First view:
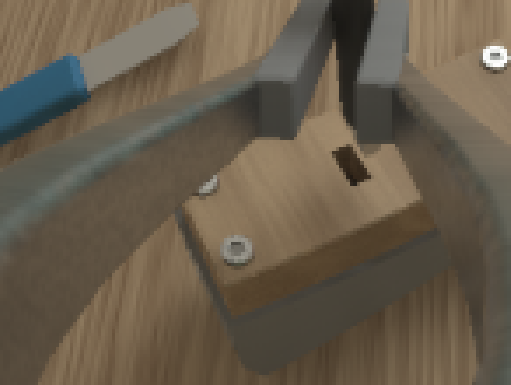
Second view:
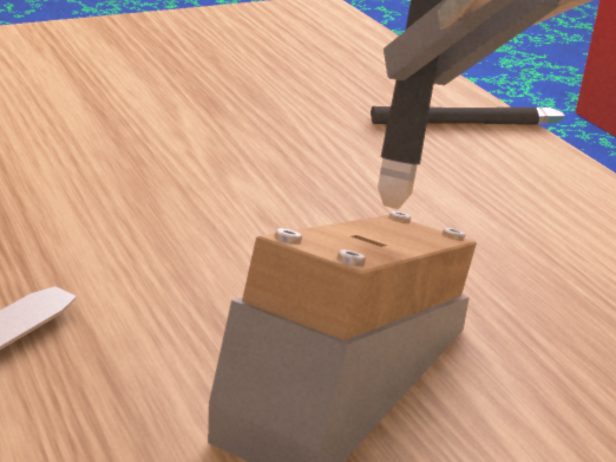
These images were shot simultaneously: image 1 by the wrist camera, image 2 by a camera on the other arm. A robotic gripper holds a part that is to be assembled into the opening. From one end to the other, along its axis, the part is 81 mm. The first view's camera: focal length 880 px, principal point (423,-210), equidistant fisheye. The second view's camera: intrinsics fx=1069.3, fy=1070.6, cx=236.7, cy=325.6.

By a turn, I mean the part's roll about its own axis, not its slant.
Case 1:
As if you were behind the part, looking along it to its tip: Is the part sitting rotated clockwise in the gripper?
No
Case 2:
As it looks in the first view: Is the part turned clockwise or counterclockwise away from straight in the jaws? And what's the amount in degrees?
Counterclockwise, 29°
